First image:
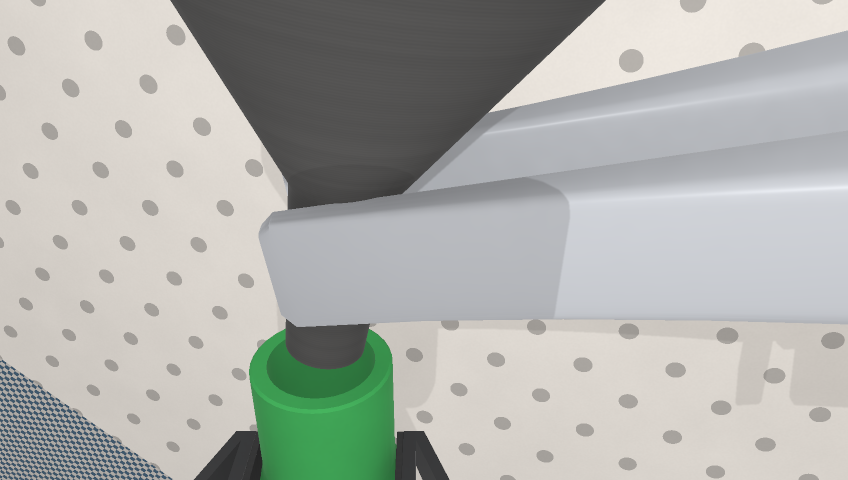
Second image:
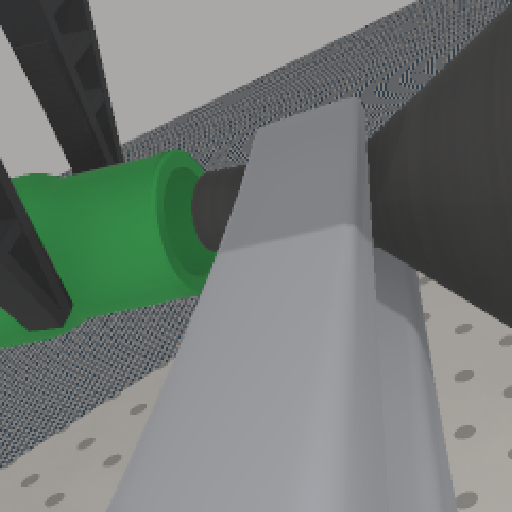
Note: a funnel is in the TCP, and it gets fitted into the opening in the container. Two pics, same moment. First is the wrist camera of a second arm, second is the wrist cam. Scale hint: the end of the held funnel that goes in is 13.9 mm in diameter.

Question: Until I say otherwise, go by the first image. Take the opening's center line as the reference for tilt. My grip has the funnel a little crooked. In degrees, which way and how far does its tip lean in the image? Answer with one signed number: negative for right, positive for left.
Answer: 9.2°

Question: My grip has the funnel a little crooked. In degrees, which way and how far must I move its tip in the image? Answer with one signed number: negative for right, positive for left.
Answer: -9.2°

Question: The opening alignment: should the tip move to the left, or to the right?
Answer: Left

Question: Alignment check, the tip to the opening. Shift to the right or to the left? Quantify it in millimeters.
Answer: Left, 1 mm

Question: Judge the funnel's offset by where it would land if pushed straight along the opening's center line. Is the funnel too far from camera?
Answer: No

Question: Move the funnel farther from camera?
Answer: Yes
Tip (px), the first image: [325, 343]
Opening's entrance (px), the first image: [321, 360]
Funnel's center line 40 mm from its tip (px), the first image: [358, 70]
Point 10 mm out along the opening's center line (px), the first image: [316, 305]
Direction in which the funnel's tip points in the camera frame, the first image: [-0.16, 0.85, 0.50]
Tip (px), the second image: [213, 211]
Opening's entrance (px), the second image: [191, 220]
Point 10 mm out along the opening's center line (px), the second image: [254, 206]
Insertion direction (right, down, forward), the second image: [-0.92, 0.26, 0.28]
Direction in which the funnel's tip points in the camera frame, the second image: [-0.89, 0.17, 0.42]
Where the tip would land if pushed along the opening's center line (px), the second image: [185, 217]
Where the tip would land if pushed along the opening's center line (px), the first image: [327, 367]

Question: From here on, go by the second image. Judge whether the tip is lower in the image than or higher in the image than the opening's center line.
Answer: Higher

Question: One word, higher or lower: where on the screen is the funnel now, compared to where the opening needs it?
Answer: higher

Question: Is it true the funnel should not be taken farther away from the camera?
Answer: No

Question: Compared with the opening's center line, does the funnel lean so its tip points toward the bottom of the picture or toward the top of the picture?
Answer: Up

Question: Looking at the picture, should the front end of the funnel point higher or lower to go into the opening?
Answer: lower
